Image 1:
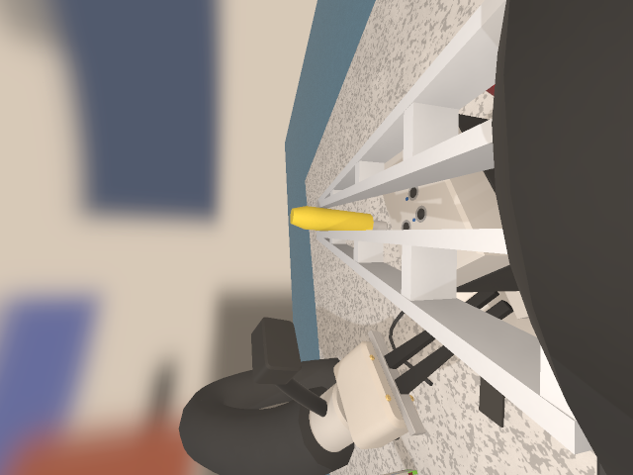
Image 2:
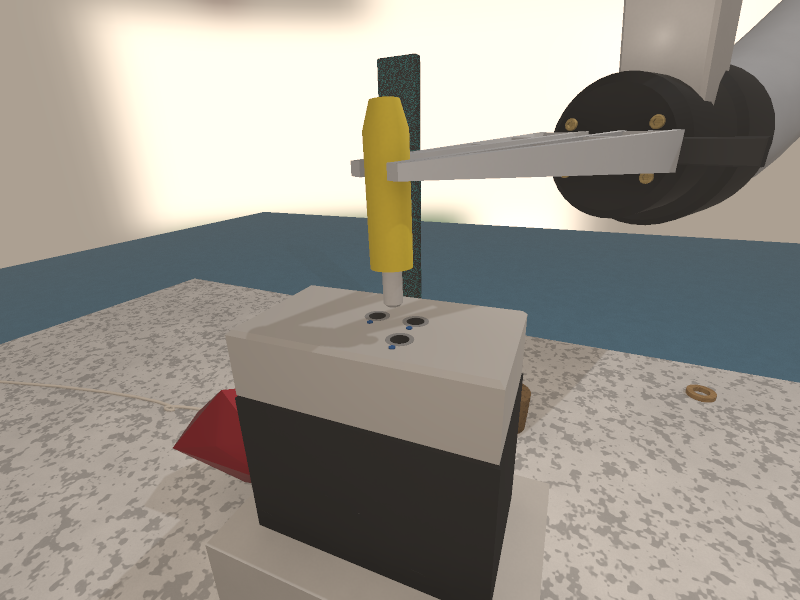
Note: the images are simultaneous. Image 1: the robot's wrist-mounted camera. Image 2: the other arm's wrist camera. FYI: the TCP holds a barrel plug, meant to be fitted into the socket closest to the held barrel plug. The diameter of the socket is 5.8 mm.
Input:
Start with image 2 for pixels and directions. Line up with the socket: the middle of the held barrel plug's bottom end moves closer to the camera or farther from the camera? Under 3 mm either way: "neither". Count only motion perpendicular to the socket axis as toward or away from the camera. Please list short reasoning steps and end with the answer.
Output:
Image 2: tip at [393, 305], socket at [399, 339]
Image 1: tip at [385, 226], socket at [406, 227]
Let g be the gap along the axis, d the offset away from image 2's camera, and s the offset to the right in image 2
s ≈ -1.5 mm
In image 2 it looks 9.6 mm out along the axis: 0.89 g + 0.45 d = 9.6
In image 1 it looks 0.1 mm across the axis (down is positive): -0.82 d + 0.57 s = 0.1
Solving: g = 11.4 mm, d = -1.2 mm
=> neither
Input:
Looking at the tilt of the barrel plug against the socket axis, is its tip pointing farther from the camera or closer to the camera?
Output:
Closer
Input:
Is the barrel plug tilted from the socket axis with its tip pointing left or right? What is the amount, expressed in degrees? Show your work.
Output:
Tip at [393, 305]
50 mm back along its center line: [384, 112]
If it were straight, that would be at [387, 111]
The difference has a component of 3.0 px left
At about 4.13 px/mm, that's 3.0 / 4.13 = 0.7 mm
Its back end leans asin(0.7 / 50) = 1° that way, so its tip points right
=> 1 deg right
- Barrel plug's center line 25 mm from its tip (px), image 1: [343, 221]
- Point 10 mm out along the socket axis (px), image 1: [389, 226]
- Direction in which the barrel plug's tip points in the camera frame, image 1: [0.96, 0.09, 0.27]
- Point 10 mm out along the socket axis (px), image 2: [398, 307]
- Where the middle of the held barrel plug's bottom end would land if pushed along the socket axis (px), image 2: [394, 341]
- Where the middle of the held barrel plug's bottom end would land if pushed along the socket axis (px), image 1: [403, 227]
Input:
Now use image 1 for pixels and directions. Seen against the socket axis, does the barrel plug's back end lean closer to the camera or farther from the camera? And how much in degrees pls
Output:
1 deg closer
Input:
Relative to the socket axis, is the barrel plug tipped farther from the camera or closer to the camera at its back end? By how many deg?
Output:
1 deg closer
